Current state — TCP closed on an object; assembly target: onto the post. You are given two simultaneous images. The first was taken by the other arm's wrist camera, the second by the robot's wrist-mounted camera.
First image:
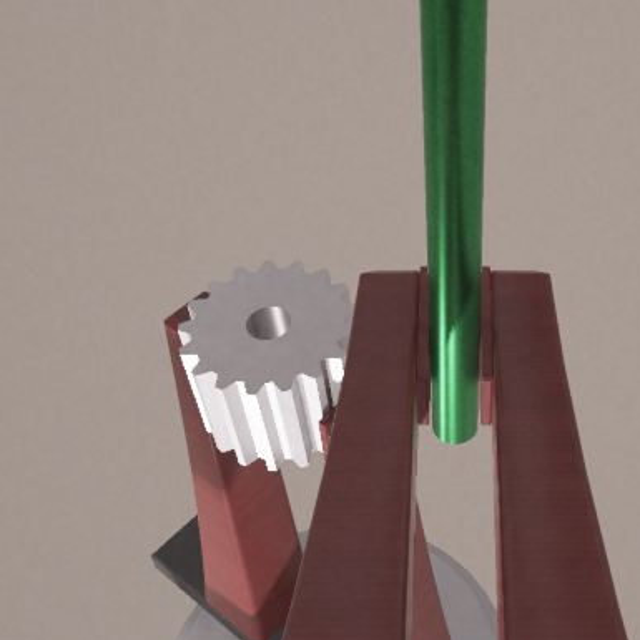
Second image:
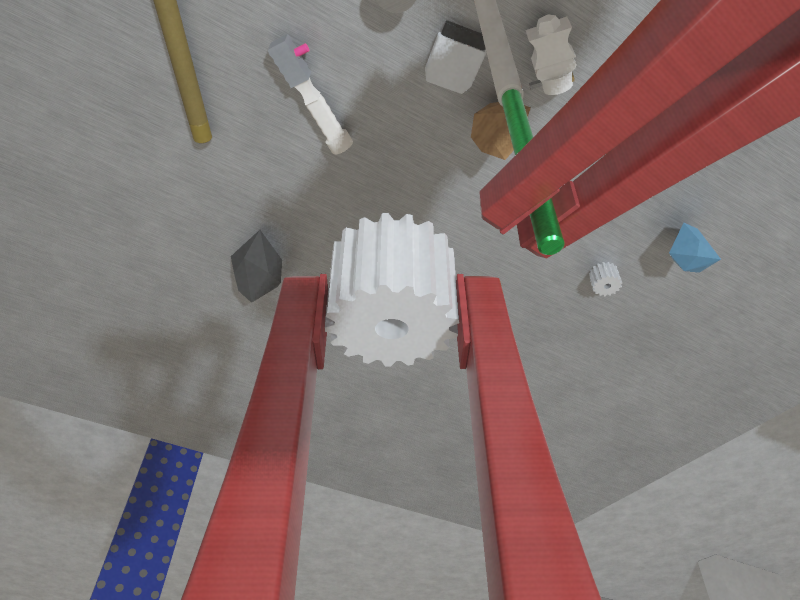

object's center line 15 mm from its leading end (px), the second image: (391, 321)
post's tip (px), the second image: (551, 247)
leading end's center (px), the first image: (268, 323)
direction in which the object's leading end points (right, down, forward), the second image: [0.00, -0.77, 0.64]
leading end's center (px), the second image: (392, 258)
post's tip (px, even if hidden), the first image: (455, 428)

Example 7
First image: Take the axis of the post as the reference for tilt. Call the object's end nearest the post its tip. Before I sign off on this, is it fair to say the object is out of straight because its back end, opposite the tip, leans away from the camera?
Yes

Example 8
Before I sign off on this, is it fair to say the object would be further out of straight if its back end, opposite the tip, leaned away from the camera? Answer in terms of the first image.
Yes
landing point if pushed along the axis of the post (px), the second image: (392, 248)
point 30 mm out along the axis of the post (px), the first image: (455, 566)
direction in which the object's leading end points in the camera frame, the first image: [-0.02, -0.69, -0.72]
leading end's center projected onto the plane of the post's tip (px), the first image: (265, 307)
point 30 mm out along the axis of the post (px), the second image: (586, 376)

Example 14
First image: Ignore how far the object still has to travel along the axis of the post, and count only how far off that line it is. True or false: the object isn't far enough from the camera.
False

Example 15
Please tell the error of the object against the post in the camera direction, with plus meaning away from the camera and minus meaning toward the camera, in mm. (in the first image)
+23 mm
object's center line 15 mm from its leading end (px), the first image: (285, 393)
